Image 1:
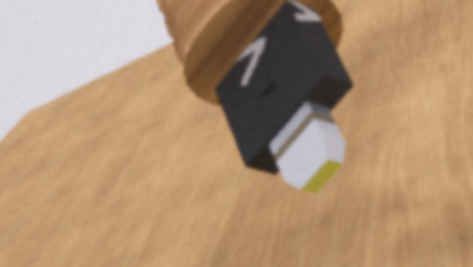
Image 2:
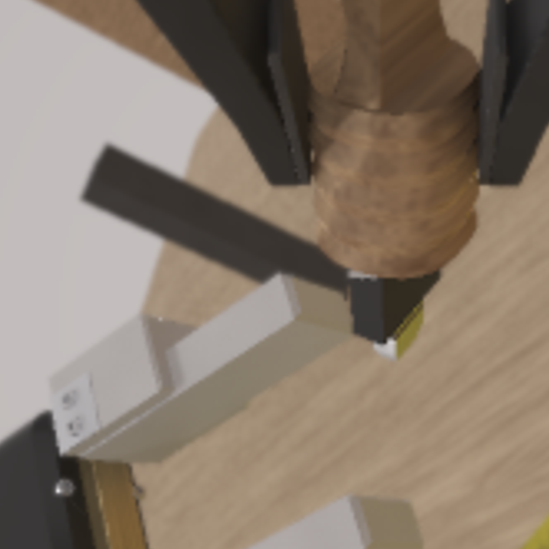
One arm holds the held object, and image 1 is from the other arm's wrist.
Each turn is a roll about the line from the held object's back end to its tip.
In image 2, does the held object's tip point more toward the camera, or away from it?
Away
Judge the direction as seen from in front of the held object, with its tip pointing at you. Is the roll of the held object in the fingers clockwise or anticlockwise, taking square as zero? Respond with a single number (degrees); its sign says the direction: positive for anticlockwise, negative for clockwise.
29.2
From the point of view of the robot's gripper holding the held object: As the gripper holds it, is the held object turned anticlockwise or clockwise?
Clockwise
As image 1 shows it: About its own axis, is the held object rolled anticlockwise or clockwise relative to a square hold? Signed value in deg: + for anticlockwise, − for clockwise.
29.2
